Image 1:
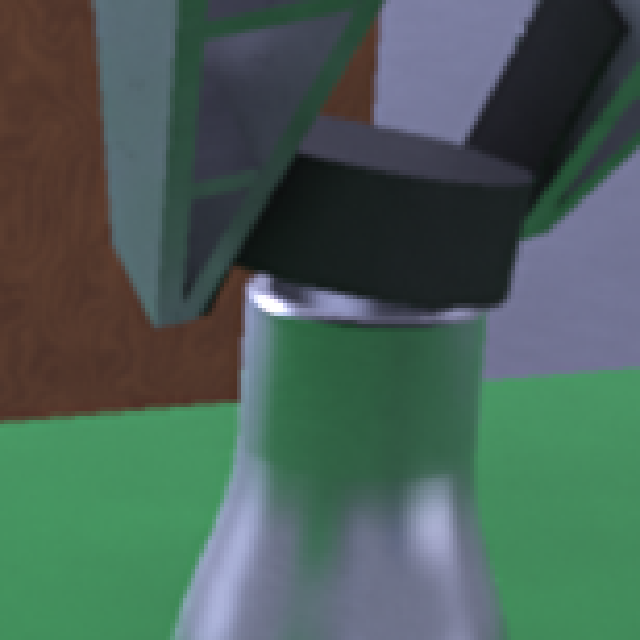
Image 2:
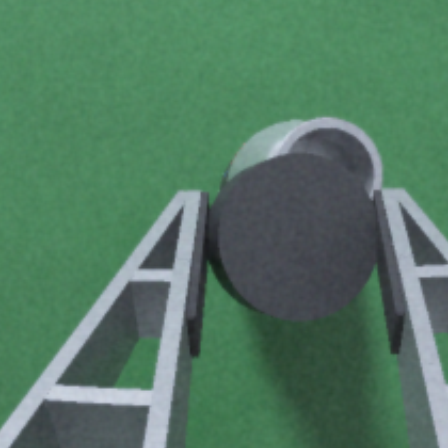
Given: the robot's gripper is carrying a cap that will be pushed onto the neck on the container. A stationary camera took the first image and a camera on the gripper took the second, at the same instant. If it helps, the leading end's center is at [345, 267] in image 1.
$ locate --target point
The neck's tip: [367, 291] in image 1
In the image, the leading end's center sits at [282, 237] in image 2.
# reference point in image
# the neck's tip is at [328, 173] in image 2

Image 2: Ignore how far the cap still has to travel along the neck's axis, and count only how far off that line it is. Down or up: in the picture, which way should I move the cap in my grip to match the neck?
up
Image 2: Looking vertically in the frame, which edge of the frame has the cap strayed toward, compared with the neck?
The bottom edge
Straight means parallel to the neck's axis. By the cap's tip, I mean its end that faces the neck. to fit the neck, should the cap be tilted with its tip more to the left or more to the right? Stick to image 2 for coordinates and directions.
right
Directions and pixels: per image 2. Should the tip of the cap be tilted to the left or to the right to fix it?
The tip should be tilted to the right.
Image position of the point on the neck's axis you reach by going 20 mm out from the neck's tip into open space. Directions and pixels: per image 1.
[381, 81]
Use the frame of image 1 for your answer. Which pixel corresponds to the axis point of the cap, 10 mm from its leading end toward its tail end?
[367, 158]
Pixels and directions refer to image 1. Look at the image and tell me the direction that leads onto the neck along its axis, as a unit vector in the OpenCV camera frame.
[-0.04, 0.97, 0.24]
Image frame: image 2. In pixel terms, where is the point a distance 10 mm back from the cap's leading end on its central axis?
[299, 236]
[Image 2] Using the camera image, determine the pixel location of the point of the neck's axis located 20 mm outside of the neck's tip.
[353, 162]
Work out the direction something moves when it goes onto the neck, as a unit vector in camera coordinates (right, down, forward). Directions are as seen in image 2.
[-0.12, 0.26, 0.96]
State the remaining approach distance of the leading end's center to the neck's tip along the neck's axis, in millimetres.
6 mm
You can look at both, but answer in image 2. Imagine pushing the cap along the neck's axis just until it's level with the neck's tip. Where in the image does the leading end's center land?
[277, 238]
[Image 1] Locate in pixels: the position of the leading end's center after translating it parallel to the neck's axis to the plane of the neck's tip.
[341, 335]
